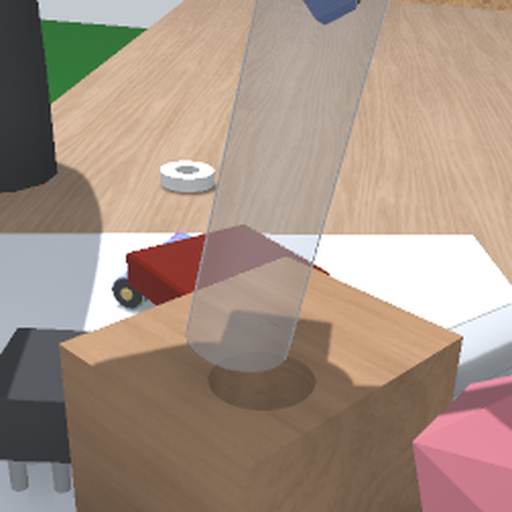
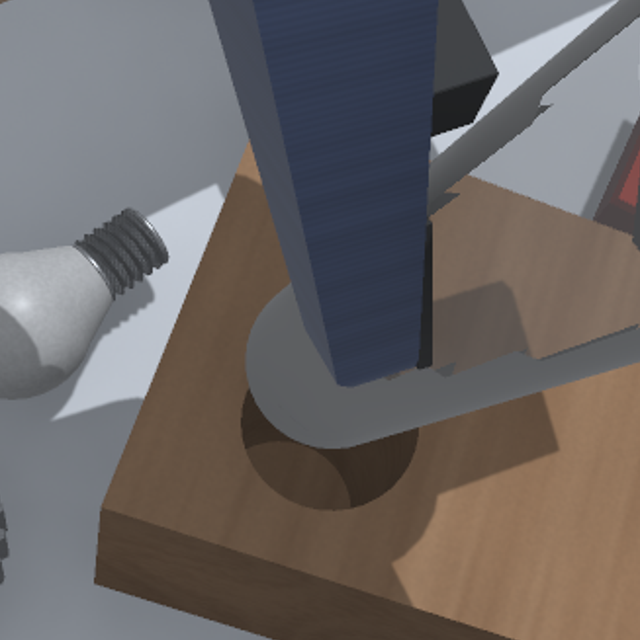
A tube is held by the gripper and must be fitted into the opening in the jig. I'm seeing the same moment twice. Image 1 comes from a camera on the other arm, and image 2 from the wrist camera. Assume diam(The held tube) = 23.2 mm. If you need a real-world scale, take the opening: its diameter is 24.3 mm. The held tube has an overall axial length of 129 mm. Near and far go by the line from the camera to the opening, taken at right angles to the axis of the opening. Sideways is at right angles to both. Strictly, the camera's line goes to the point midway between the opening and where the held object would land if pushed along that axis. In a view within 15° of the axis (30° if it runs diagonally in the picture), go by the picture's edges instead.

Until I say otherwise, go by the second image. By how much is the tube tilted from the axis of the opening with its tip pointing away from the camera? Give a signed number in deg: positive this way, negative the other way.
7
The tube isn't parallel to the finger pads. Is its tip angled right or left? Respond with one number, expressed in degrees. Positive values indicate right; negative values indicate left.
0
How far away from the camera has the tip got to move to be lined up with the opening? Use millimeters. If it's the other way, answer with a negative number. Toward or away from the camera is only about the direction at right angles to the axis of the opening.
-5
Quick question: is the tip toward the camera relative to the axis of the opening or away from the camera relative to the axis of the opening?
Away
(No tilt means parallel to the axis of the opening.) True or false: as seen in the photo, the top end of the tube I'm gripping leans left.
False
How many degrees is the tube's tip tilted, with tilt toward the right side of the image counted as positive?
-8°
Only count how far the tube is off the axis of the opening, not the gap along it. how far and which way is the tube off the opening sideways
4 mm left
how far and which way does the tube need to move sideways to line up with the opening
4 mm right
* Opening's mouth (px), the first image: (262, 379)
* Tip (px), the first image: (236, 345)
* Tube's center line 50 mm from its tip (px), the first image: (288, 134)
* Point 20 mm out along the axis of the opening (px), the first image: (265, 302)
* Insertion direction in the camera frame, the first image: [-0.08, 0.87, 0.48]
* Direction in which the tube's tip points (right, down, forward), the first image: [-0.27, 0.84, 0.47]
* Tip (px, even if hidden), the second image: (331, 362)
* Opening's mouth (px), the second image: (331, 422)
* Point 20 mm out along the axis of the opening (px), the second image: (355, 380)
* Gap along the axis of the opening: 8 mm
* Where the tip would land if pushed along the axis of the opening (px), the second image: (322, 379)
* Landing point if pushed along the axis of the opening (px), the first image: (236, 374)
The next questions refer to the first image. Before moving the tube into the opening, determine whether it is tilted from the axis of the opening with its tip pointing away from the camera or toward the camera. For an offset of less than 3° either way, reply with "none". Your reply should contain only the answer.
none
